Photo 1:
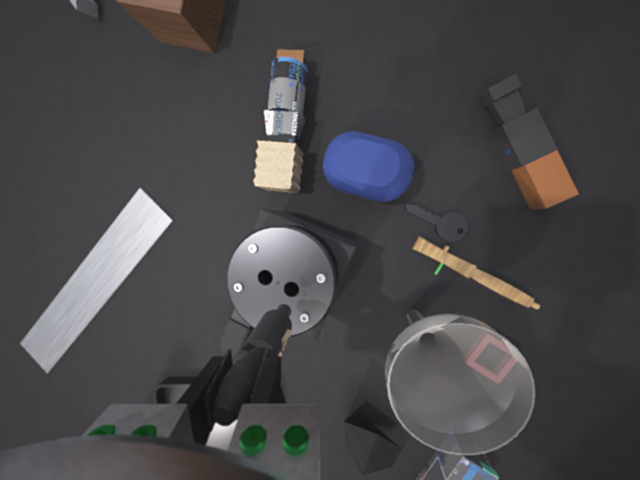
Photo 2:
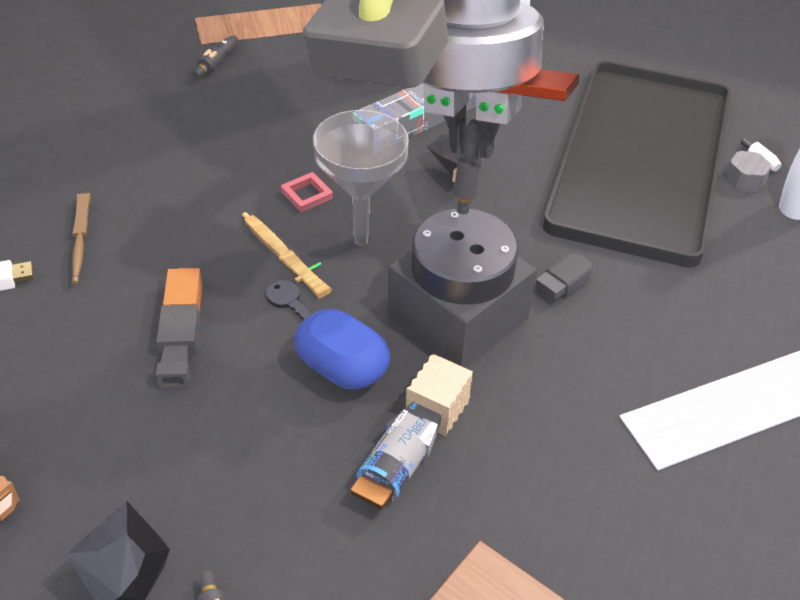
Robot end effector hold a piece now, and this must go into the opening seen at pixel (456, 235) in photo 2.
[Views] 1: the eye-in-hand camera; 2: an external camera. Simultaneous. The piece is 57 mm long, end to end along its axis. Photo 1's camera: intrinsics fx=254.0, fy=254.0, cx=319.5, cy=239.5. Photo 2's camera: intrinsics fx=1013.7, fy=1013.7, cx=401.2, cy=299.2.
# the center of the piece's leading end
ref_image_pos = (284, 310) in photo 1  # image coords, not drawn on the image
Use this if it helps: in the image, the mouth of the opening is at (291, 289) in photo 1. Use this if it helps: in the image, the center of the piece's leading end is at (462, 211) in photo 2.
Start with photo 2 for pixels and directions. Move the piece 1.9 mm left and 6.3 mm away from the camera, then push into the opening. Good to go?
Not yet. That move goes the wrong way. Swing the piece's tail end 2 deg left and 8 deg toward the camera, pivoting on its tip. Shift the piece 1.9 mm left and 6.3 mm toward the camera. Then guide it straight in.
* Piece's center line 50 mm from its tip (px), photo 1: (235, 394)
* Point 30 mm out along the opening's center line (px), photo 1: (272, 308)
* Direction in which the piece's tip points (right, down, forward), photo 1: [0.14, -0.21, 0.97]
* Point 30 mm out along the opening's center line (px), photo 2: (460, 195)
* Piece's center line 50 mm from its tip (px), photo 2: (473, 133)
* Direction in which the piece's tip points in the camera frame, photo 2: [-0.08, 0.77, 0.63]
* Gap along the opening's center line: 13.2 mm
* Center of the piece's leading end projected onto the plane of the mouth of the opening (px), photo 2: (461, 228)
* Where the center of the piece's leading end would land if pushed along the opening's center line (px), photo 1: (291, 301)
